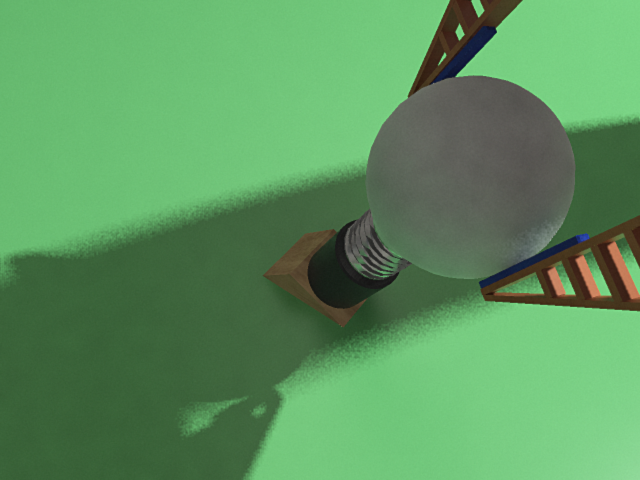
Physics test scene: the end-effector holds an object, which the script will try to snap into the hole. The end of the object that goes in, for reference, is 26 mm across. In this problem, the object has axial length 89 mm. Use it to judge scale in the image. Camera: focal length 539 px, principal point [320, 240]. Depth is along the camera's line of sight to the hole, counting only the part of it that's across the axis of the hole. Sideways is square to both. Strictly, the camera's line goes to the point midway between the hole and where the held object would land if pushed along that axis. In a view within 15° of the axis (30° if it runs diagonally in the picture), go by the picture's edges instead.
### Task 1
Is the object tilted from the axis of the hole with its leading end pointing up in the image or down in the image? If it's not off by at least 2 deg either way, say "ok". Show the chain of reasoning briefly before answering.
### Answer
Leading end at [372, 250]
50 mm back along its center line: [445, 194]
If it were straight, that would be at [445, 194]
The difference has a component of 0.0 px up in the image
At about 3.2 px/mm, that's 0.0 / 3.2 = 0.0 mm
Its tail end leans asin(0.0 / 50) = 0° that way
=> ok
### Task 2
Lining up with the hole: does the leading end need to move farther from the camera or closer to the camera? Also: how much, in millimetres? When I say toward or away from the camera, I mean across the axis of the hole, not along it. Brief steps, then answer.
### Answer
Leading end at [372, 250], hole at [369, 253]
Gap along the axis ≈ 3.9 mm
Pushed straight in, it lands at [368, 253]
Its miss has a component of 0.9 px closer to the camera
Scale that way ≈ 2.07 px/mm
Offset = 0.9 / 2.07 = 0.4 mm
=> 0.4 mm farther
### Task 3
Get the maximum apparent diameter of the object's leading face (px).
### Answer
60
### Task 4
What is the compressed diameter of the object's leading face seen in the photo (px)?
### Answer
49
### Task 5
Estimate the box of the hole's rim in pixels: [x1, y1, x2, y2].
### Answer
[338, 222, 398, 285]
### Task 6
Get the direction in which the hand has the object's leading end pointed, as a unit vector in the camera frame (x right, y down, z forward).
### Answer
[-0.38, 0.37, 0.85]
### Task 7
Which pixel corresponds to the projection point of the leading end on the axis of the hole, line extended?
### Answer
[373, 249]
